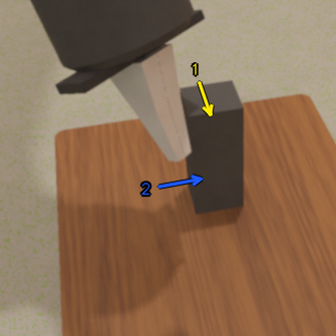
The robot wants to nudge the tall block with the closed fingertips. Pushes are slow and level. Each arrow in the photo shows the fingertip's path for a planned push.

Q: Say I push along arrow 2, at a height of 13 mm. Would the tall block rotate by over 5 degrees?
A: Yes.
